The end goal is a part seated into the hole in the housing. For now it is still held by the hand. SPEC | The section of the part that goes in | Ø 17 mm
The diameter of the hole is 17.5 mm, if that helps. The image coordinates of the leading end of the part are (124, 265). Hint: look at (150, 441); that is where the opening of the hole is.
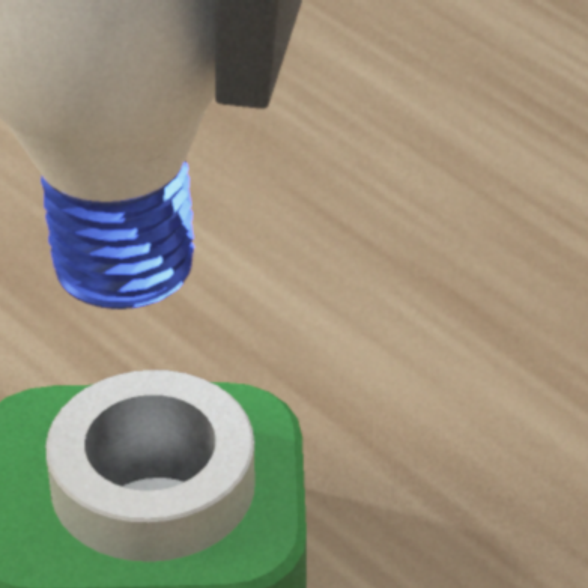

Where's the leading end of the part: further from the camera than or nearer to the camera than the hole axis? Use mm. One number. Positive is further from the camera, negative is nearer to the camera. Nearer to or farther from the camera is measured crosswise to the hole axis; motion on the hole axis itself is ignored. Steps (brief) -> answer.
Bottom at (124, 265), hole at (150, 441)
Gap along the axis ≈ 37.0 mm
Pushed straight in, it lands at (140, 474)
Its miss has a component of 31.8 px nearer to the camera
Scale that way ≈ 5.57 px/mm
Offset = 31.8 / 5.57 = 5.7 mm
=> -5.7
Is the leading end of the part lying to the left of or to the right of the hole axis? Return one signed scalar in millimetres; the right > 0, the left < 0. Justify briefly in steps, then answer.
Bottom at (124, 265), hole at (150, 441)
Gap along the axis ≈ 37.0 mm
Pushed straight in, it lands at (140, 474)
Its miss has a component of 12.0 px to the left
Scale that way ≈ 7.61 px/mm
Offset = 12.0 / 7.61 = 1.6 mm
=> -1.6
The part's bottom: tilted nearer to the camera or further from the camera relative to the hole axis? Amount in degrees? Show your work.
If it were straight, the part would be seen about 48° from end-on
It's seen about 49° from end-on
Its rear end leans 49 - 48 = 1° further from the camera, so its bottom points nearer to the camera
=> 1° nearer
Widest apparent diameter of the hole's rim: 132 px
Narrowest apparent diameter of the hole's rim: 95 px
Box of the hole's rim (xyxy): [84, 394, 215, 490]
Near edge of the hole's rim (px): (153, 490)
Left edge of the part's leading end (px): (59, 270)
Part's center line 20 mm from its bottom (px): (109, 131)
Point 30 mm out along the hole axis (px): (138, 275)
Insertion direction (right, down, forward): [-0.02, 0.68, 0.74]
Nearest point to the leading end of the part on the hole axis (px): (135, 232)
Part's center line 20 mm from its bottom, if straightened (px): (113, 132)
